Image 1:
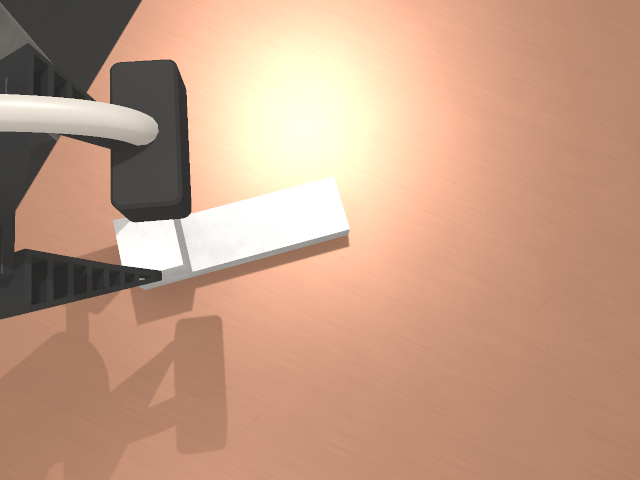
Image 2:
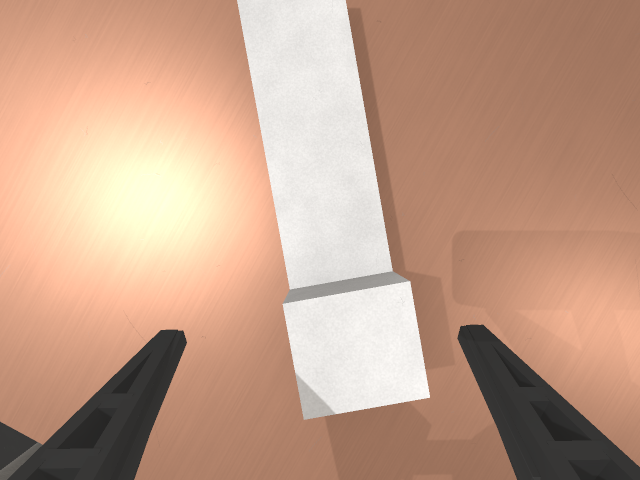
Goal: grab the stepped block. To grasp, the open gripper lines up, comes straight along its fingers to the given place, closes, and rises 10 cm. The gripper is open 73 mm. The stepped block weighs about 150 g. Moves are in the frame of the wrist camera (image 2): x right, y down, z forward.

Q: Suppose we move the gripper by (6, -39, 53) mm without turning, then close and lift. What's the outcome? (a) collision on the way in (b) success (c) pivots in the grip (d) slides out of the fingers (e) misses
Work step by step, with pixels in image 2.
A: Open fingertips: (248, 207) and (422, 204)
Their height above the table: 12 mm
Way in: clear.
The fingers overlap it by 7 mm from their tips.
Width at the pads: 45 mm
Once gripped, the pads press on it about 10° from head-on.
Weight: about 150 g
Center of mass: (331, 226)
The pads can hold that.
Answer: b

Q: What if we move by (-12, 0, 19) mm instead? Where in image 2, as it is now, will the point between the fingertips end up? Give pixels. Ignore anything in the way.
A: (284, 317)
